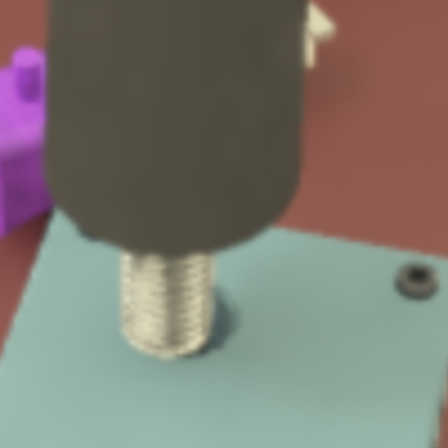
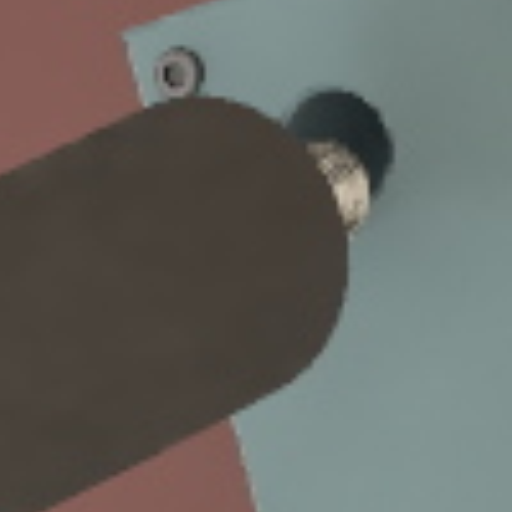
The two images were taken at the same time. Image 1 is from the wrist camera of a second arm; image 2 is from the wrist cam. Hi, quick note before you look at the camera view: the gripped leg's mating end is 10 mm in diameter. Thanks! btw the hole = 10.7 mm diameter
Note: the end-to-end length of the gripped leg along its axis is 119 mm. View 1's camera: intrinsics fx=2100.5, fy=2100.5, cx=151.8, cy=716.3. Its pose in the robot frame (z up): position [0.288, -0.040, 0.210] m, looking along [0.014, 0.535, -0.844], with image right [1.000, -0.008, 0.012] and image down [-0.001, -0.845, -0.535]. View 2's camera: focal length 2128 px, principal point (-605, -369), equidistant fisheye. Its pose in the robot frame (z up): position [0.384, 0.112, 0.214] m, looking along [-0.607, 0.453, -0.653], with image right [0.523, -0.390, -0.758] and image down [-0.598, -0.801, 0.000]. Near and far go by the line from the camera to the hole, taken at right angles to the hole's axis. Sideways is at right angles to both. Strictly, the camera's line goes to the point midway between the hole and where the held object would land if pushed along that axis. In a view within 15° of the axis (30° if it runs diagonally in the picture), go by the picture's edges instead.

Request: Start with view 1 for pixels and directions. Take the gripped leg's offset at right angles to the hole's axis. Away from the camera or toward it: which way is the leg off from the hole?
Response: toward

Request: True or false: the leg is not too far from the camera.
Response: True

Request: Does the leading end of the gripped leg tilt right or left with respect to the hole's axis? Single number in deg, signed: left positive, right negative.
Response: 0.5
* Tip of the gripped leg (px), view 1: (166, 325)
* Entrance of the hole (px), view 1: (185, 316)
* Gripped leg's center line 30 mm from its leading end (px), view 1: (173, 112)
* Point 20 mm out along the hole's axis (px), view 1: (190, 180)
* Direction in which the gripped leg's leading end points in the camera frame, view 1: [-0.02, 0.53, 0.85]
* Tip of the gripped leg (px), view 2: (322, 191)
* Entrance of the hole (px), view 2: (333, 149)
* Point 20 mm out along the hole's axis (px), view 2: (233, 197)
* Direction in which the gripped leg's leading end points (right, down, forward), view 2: [0.75, 0.00, 0.66]
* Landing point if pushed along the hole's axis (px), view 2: (329, 187)
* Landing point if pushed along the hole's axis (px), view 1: (165, 335)
